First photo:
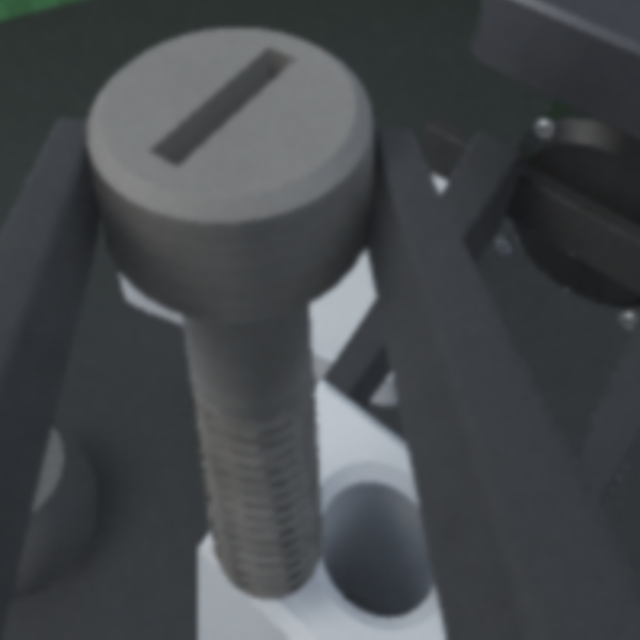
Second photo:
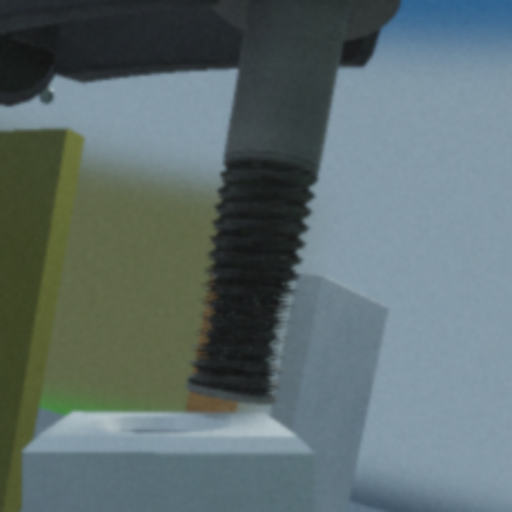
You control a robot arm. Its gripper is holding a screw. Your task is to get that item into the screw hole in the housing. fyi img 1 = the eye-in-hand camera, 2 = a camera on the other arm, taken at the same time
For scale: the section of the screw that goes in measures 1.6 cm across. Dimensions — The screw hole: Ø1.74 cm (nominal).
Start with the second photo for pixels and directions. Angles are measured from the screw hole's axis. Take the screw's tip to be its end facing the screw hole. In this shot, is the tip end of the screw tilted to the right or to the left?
It's tilted to the left.
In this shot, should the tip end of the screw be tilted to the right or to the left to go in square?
It should be tilted to the right.
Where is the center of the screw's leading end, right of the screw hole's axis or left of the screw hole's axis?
Right
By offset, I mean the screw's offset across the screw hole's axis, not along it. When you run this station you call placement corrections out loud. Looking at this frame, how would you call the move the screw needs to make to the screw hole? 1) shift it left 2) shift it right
1
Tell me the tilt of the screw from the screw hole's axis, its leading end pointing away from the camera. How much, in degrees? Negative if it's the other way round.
+2
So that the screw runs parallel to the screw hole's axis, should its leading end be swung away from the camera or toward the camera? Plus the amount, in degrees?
Toward, 2 deg
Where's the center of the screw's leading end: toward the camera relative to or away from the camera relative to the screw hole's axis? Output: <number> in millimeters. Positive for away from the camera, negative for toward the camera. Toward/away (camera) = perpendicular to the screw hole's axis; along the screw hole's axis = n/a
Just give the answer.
+12.2
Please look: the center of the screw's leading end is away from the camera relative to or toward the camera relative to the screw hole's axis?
Away
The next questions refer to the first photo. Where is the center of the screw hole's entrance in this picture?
[379, 540]
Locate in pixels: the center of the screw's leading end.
[268, 540]
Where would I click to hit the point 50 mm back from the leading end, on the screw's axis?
[244, 291]
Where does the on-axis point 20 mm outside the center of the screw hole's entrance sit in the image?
[396, 473]
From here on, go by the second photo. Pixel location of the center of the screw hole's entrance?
[159, 423]
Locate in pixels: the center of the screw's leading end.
[230, 395]
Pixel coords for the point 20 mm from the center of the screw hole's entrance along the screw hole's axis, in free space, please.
[159, 288]
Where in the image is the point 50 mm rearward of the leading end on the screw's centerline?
[284, 88]
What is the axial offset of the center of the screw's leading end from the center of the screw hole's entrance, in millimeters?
3.3 mm
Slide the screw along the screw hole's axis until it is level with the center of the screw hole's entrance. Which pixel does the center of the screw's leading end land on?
[230, 415]
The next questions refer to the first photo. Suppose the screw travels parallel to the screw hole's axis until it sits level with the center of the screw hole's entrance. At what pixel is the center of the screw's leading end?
[267, 551]
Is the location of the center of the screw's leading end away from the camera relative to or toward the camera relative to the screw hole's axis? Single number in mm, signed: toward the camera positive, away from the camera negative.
+6.3
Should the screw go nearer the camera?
No
